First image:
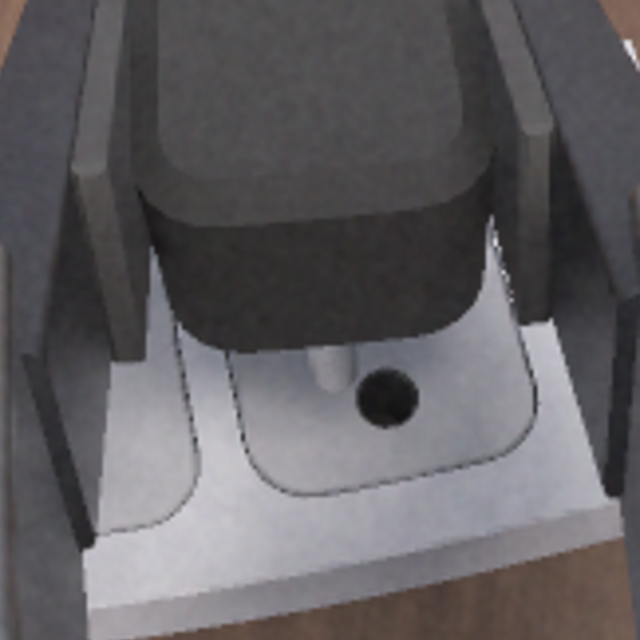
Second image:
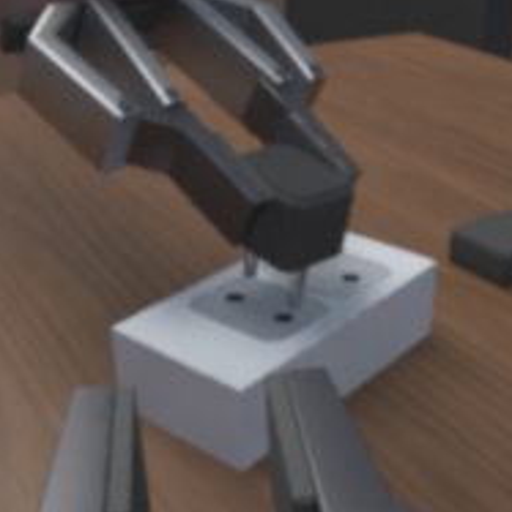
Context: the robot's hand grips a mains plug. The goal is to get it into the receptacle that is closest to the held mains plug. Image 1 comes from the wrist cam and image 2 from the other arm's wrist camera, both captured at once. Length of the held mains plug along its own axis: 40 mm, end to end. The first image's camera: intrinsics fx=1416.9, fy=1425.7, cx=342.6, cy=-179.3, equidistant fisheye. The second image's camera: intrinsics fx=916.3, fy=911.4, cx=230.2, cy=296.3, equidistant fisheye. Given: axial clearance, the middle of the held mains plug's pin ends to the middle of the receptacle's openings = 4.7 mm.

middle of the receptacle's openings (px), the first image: [365, 308]
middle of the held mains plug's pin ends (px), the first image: [326, 284]
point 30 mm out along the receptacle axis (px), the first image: [378, 183]
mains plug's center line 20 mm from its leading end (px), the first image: [315, 168]
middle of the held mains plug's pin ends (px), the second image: [271, 290]
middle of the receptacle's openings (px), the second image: [259, 307]
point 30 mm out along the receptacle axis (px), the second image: [258, 213]
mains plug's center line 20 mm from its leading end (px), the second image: [281, 231]
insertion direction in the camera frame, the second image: [0.02, 0.88, 0.48]
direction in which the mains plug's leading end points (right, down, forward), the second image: [-0.12, 0.83, 0.55]
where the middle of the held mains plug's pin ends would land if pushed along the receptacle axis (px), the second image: [271, 304]
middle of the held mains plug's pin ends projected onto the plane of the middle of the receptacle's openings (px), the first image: [326, 301]

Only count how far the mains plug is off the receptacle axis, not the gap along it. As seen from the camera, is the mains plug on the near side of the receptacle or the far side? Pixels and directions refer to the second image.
far

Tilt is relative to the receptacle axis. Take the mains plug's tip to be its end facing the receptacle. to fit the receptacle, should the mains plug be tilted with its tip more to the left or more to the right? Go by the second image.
right

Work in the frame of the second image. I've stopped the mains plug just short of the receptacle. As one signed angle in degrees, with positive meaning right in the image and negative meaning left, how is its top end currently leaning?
8°

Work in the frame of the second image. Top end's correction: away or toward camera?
away

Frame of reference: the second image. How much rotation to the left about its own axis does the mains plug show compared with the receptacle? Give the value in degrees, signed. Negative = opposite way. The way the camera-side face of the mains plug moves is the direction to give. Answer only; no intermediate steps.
7

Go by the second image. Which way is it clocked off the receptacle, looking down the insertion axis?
Clockwise

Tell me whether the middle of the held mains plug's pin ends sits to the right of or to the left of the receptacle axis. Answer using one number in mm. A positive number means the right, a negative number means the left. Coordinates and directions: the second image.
3.6

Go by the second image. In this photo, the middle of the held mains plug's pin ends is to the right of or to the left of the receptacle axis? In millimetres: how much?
3.6 mm right
